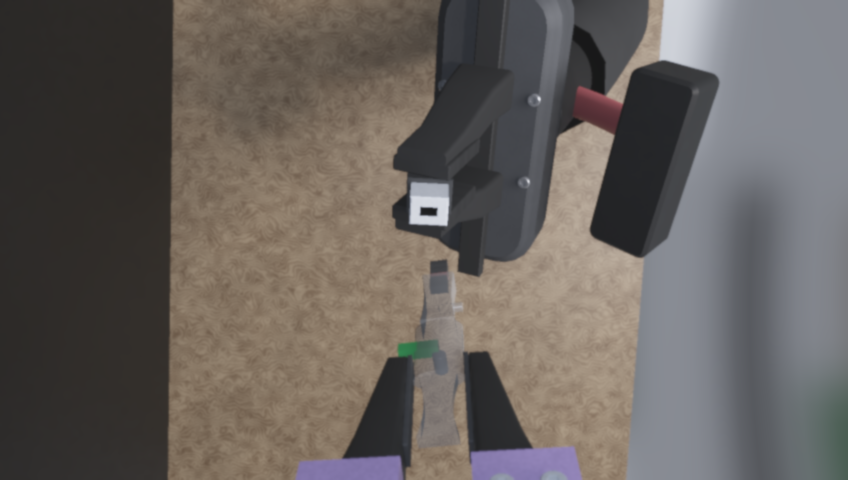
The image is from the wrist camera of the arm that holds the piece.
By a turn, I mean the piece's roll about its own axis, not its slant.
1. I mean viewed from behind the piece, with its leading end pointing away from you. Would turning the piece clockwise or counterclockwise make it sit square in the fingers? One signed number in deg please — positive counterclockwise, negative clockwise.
-3
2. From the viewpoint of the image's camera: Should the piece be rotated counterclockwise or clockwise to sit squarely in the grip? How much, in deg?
3° clockwise
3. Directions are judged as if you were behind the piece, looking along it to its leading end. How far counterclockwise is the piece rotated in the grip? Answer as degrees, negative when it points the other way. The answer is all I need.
3
